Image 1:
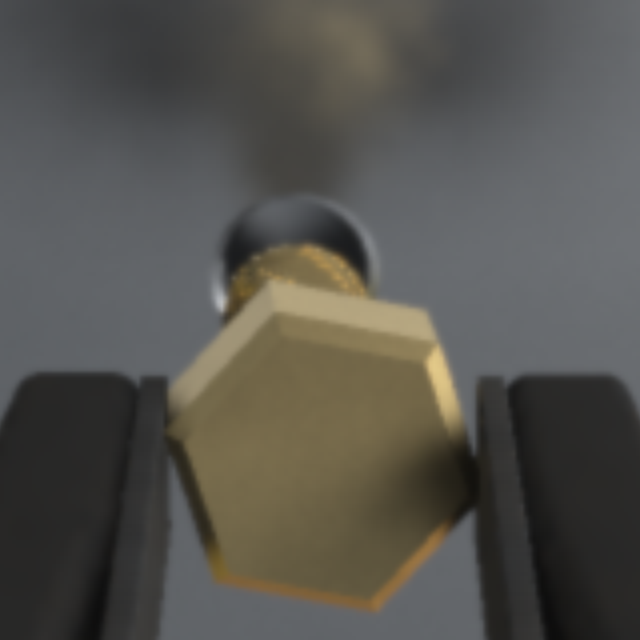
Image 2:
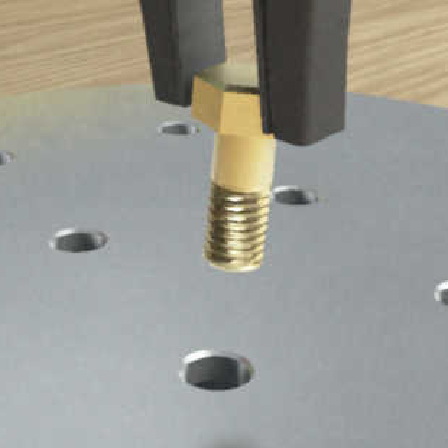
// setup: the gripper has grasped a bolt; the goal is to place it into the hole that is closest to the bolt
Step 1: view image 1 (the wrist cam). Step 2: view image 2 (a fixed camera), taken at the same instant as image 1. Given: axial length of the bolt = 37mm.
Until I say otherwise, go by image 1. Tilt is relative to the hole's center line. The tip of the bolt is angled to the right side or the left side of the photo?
It is angled to the left side.
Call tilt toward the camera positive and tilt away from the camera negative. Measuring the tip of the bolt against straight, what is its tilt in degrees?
-3.3°
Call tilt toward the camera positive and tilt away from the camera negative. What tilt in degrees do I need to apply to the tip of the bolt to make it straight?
+3.3°
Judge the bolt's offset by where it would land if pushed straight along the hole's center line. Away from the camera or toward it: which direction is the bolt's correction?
Away from the camera.
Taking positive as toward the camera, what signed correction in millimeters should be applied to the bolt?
-3.8 mm
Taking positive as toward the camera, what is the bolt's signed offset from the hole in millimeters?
+3.8 mm
